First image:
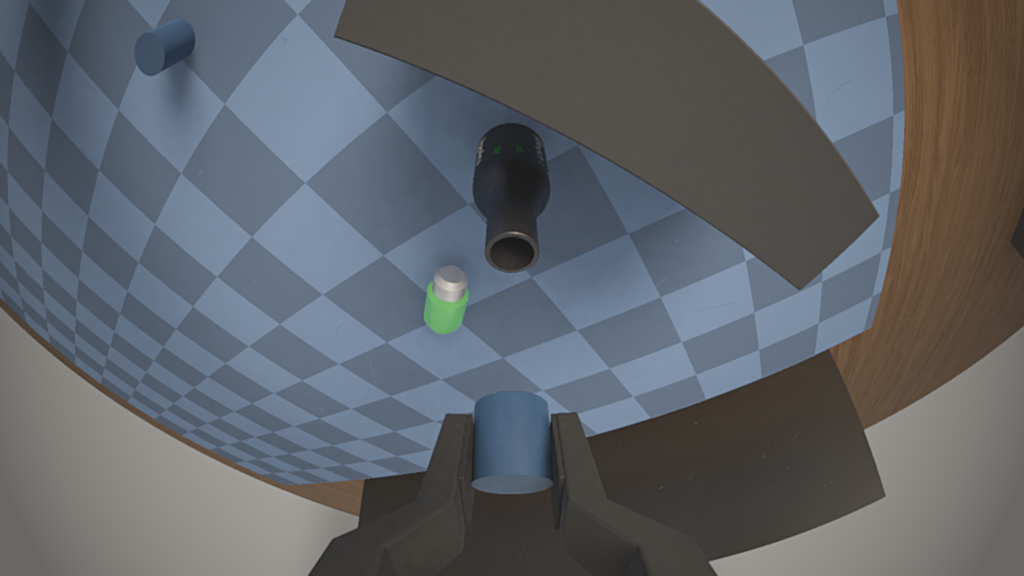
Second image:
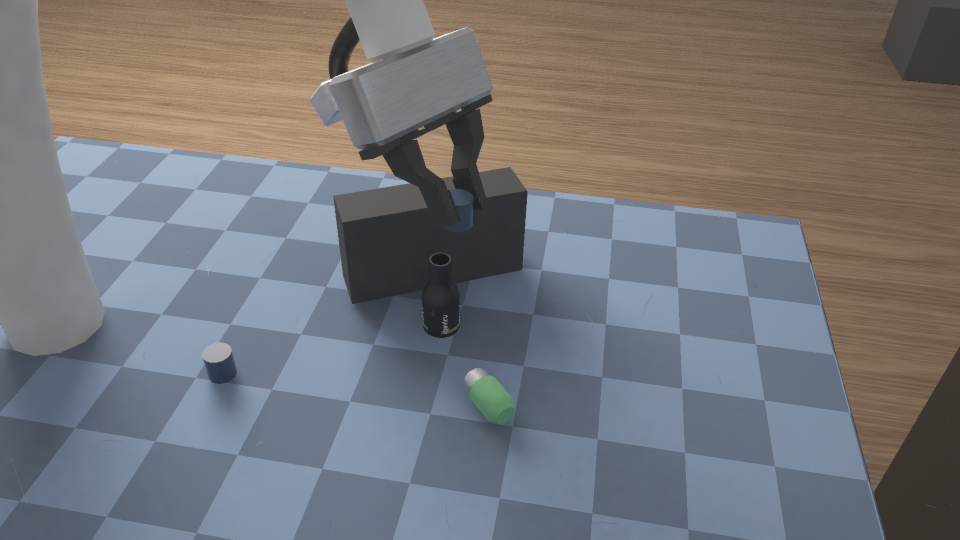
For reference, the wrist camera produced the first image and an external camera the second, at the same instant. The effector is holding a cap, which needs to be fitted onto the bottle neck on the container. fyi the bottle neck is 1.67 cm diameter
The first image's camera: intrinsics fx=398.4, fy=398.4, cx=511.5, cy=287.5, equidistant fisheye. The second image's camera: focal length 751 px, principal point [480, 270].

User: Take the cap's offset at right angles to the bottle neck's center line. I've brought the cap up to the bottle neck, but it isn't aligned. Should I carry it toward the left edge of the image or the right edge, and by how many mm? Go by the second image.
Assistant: The left edge, 13 mm

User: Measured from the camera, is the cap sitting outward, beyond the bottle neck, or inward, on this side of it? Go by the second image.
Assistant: Inward

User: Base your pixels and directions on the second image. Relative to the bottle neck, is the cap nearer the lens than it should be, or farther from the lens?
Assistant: Nearer
